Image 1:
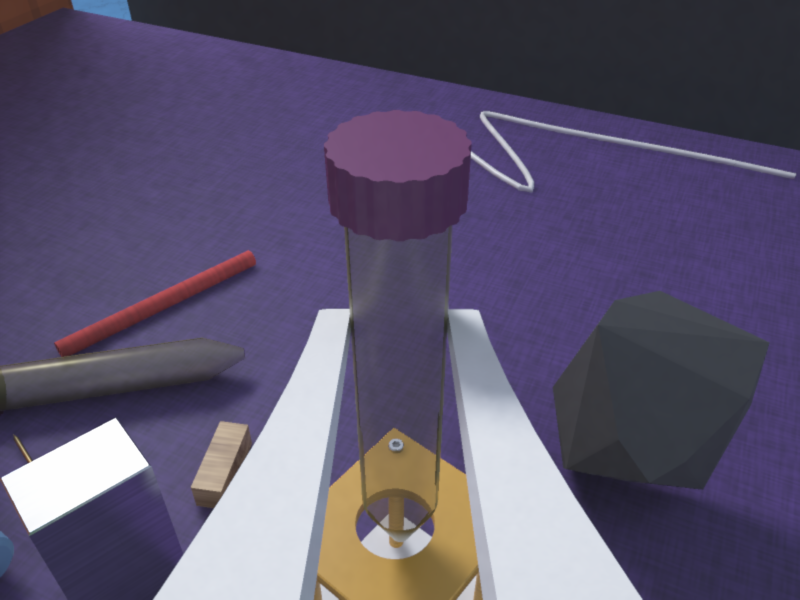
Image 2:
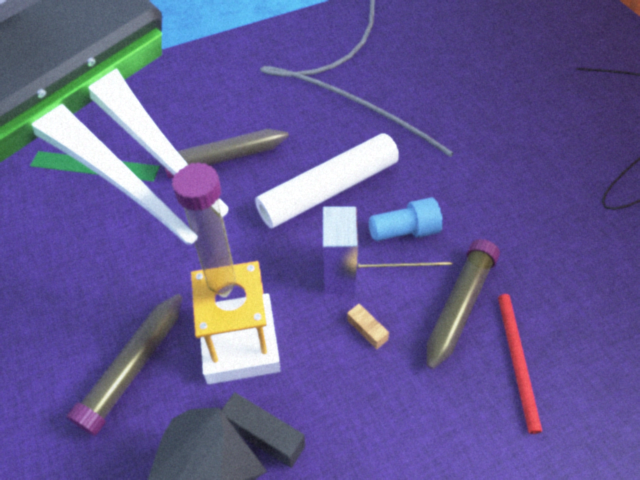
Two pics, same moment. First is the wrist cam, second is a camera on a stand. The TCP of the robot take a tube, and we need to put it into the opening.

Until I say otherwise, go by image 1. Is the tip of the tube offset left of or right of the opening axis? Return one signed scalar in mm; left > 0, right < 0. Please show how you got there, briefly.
Tip at x=400, y=533, opening at x=395, y=522
Gap along the axis ≈ 0.2 mm
Pushed straight in, it lands at x=400, y=534
Its miss has a component of 5.4 px right
Scale that way ≈ 3.76 px/mm
Offset = 5.4 / 3.76 = 1.4 mm
=> -1.4
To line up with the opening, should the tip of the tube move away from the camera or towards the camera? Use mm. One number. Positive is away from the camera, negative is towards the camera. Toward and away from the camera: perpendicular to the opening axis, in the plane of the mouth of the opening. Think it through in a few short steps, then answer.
Image 1: tip at x=400, y=533, opening at x=395, y=522
Image 2: tip at x=224, y=294, opening at x=230, y=295
Let g be the gap along the axis, d the offset away from image 1's camera, and s the offset to the right in image 1
s ≈ 1.4 mm
In image 1 it looks -2.9 mm out along the axis: 0.54 g + 0.84 d - 0.01 s = -2.9
In image 2 it looks 2.0 mm out along the axis: 0.52 g - 0.72 d - 0.46 s = 2.0
Solving: g = 0.2 mm, d = -3.5 mm
=> 3.5
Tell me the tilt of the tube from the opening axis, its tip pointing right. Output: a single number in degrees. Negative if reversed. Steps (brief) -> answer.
Tip at x=400, y=533
50 mm back along its center line: x=399, y=408
If it were straight, that would be at x=401, y=408
The difference has a component of 1.5 px left
At about 4.57 px/mm, that's 1.5 / 4.57 = 0.3 mm
Its tail end leans asin(0.3 / 50) = 0° that way
=> 0
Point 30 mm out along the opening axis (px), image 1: x=394, y=452
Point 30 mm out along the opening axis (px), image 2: x=223, y=271
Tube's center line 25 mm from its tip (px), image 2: x=219, y=273
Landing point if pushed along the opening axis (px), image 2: x=224, y=294
